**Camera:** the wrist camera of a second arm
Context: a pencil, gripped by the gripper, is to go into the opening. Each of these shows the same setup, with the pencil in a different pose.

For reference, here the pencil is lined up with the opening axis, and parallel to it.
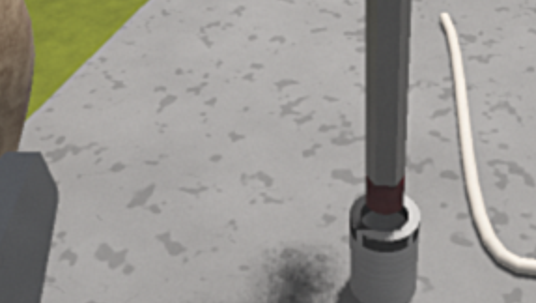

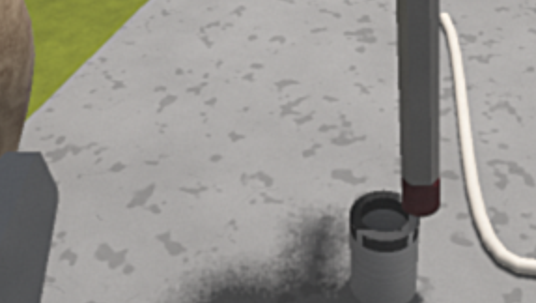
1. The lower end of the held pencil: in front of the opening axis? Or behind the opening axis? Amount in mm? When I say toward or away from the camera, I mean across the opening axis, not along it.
Behind, 2.5 mm

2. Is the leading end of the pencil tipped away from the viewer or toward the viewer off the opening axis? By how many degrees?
Toward, 7°

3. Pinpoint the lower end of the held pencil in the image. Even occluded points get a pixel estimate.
[420, 208]

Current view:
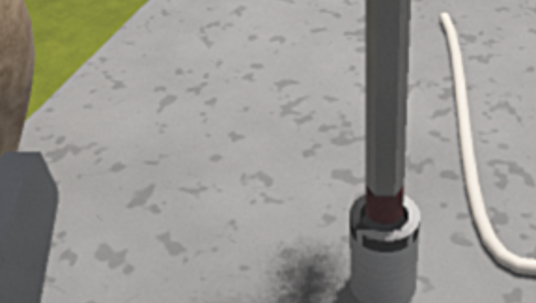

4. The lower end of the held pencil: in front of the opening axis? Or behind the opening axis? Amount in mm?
Behind, 0.3 mm

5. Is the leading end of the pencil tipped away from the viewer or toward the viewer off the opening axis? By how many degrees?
0°

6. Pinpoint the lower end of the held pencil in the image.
[384, 213]

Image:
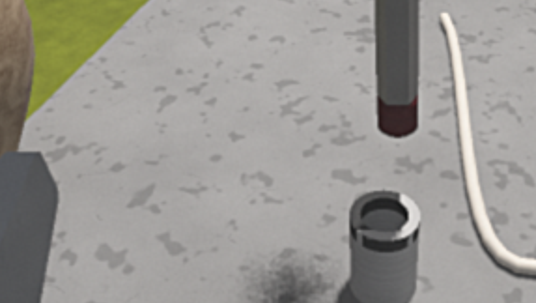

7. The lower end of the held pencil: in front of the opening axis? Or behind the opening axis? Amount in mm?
Behind, 2.7 mm

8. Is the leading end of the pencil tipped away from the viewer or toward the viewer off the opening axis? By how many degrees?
0°

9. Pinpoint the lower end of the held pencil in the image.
[397, 128]

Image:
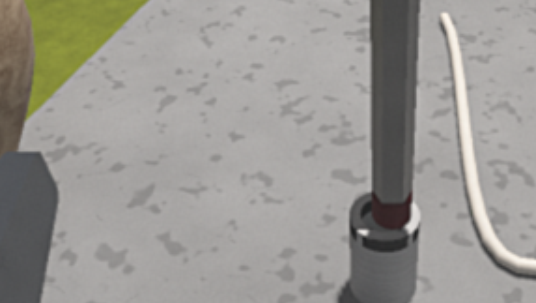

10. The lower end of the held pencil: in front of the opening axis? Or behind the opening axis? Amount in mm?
In front, 5.0 mm

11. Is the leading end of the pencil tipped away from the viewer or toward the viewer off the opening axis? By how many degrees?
Away, 6°

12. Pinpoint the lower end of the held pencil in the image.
[391, 216]

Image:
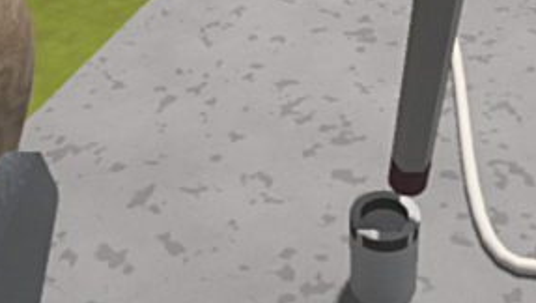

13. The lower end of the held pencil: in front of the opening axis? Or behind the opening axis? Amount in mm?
In front, 0.1 mm

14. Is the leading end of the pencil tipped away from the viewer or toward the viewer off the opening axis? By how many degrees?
Away, 12°

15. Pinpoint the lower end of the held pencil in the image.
[407, 182]

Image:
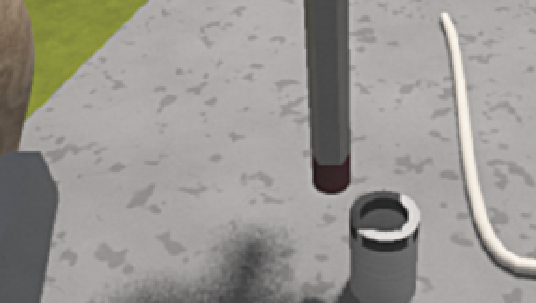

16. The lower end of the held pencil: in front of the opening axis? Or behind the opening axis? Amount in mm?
Behind, 0.7 mm

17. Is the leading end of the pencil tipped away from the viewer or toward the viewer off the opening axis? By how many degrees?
0°

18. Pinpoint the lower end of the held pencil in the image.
[331, 183]

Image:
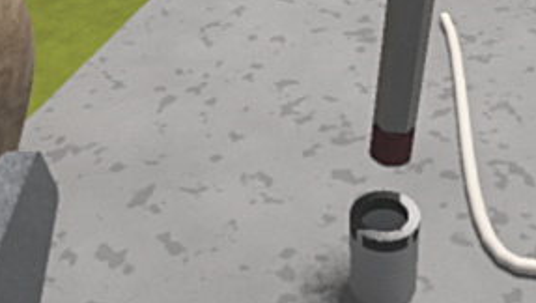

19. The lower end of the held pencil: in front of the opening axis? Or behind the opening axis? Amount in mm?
In front, 7.4 mm

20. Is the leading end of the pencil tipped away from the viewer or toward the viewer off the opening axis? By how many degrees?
Toward, 4°

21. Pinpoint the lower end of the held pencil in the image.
[389, 157]
